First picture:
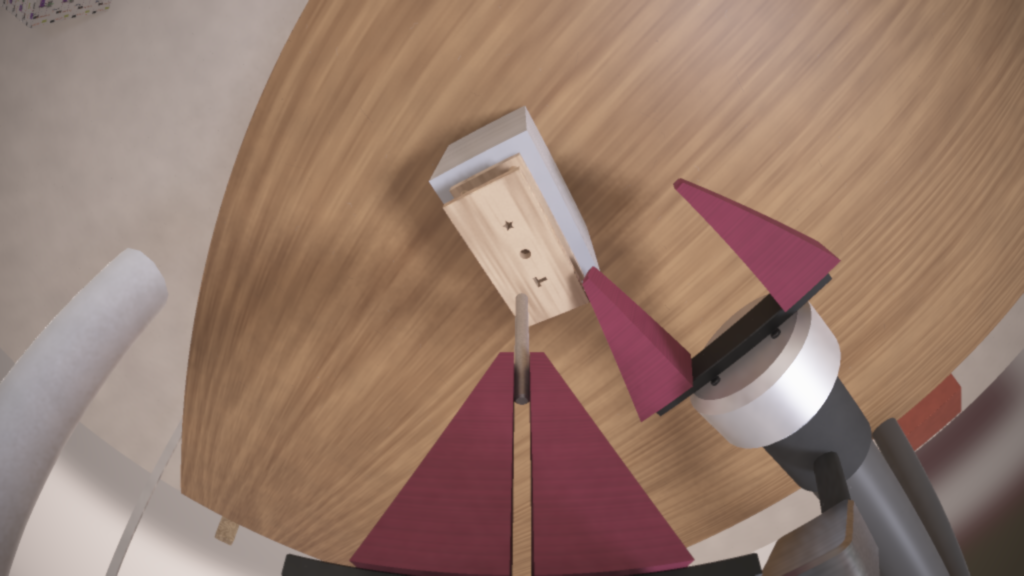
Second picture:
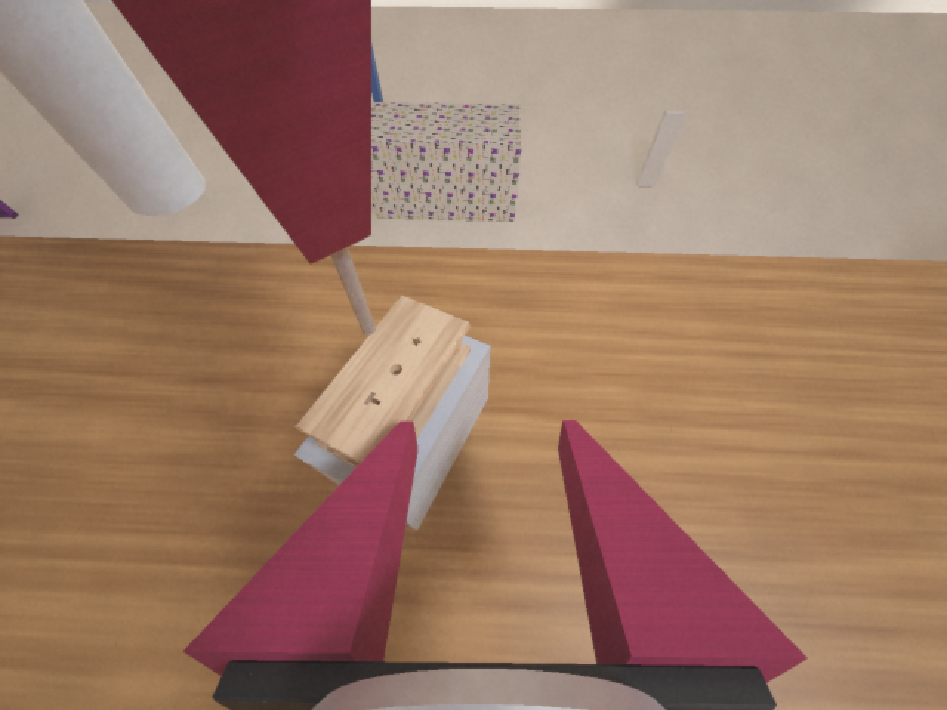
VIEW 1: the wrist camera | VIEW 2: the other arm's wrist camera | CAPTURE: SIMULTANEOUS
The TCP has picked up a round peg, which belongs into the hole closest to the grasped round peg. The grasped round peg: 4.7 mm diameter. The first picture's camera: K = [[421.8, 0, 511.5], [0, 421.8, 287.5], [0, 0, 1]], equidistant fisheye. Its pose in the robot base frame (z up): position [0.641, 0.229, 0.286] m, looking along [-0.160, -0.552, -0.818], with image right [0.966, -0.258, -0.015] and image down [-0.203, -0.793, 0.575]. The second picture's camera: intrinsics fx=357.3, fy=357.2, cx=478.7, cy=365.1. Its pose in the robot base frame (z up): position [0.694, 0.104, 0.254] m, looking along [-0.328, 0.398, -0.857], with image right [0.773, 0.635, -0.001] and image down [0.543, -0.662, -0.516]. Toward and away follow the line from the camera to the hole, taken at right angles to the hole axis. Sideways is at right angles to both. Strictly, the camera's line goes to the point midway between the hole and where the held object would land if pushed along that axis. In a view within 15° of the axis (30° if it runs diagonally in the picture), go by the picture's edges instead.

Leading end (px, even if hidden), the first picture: [521, 297]
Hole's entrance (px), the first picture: [525, 254]
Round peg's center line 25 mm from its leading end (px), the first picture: [521, 339]
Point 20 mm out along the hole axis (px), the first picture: [525, 280]
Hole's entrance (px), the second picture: [395, 369]
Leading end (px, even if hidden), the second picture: [369, 330]
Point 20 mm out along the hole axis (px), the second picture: [384, 341]
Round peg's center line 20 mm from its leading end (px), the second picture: [353, 288]
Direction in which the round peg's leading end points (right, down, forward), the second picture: [-0.03, 0.53, 0.85]
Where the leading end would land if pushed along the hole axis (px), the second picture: [387, 370]
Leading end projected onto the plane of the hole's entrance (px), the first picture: [521, 260]

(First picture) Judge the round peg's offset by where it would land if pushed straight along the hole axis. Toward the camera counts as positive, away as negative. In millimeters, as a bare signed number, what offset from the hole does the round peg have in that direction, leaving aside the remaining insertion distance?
-3.2

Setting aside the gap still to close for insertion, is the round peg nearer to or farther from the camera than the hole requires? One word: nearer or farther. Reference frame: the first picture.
farther

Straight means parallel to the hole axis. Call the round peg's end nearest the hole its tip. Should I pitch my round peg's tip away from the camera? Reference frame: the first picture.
No.

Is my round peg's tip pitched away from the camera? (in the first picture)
Yes.

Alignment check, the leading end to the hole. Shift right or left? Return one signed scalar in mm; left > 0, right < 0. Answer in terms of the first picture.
-1.7
